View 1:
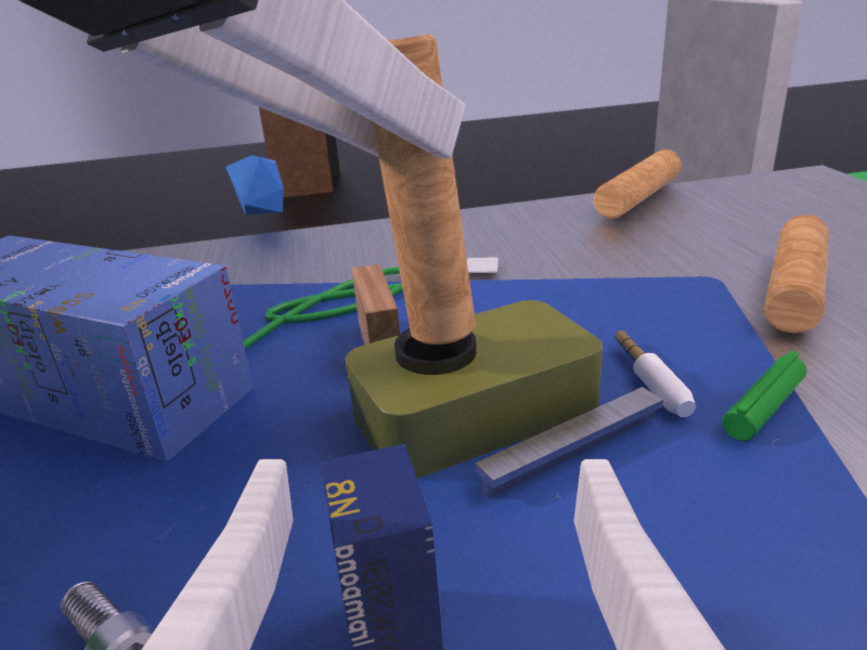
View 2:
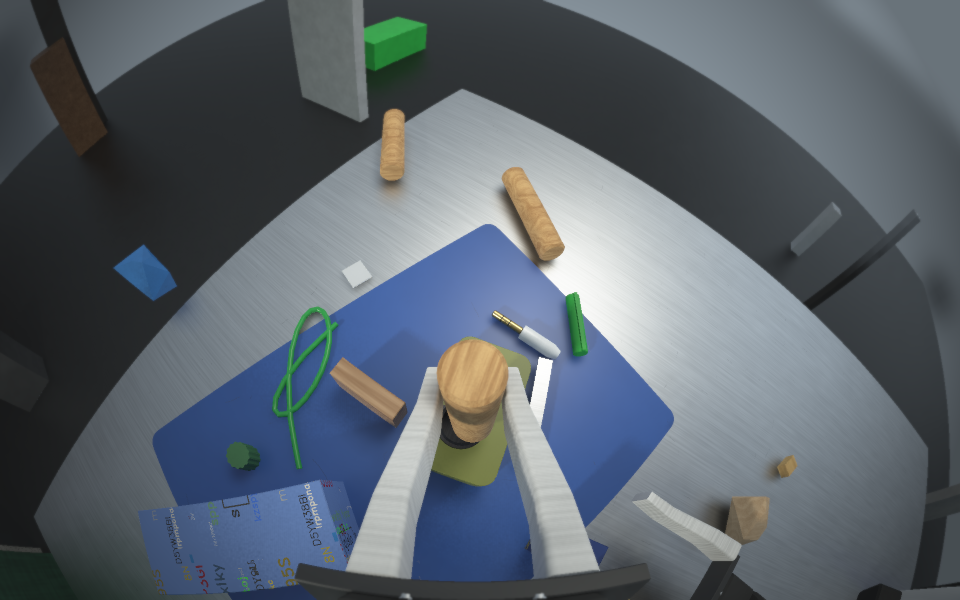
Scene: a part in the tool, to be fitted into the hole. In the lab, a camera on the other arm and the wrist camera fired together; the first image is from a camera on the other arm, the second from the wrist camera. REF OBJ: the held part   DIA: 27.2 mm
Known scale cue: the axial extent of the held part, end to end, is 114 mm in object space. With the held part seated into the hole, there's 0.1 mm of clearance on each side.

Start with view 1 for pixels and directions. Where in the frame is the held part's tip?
(443, 332)
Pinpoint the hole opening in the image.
(435, 341)
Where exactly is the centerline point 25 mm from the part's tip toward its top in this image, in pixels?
(434, 276)
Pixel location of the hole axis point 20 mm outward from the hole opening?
(432, 299)
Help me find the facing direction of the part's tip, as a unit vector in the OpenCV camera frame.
[0.15, 0.91, 0.39]
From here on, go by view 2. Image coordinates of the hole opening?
(461, 423)
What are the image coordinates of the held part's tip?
(472, 422)
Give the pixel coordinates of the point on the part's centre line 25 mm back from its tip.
(472, 415)
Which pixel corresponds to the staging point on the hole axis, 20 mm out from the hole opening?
(464, 417)
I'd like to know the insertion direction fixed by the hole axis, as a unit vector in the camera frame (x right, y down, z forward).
[-0.12, 0.49, 0.86]
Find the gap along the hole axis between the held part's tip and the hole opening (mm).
7.1
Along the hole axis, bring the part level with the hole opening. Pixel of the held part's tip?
(471, 424)
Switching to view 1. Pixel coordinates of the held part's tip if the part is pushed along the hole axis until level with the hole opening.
(444, 346)
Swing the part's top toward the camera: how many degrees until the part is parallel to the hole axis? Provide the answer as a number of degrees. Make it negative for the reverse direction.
5
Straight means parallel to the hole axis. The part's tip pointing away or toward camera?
toward
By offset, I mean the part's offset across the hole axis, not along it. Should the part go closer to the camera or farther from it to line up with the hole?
Farther
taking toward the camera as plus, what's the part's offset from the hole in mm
+5.3 mm
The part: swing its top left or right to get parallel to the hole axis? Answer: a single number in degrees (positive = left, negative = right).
-5
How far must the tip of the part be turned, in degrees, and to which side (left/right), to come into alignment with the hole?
5 degrees, left
